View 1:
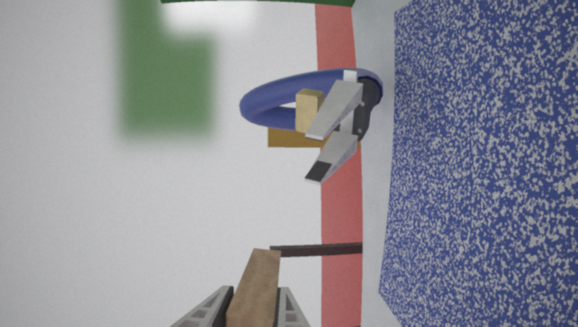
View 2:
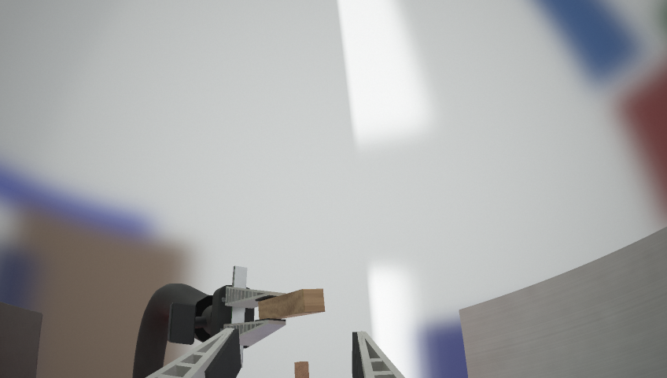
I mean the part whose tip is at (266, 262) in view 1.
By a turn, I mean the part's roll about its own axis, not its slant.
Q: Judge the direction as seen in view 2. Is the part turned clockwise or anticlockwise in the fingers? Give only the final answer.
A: anticlockwise
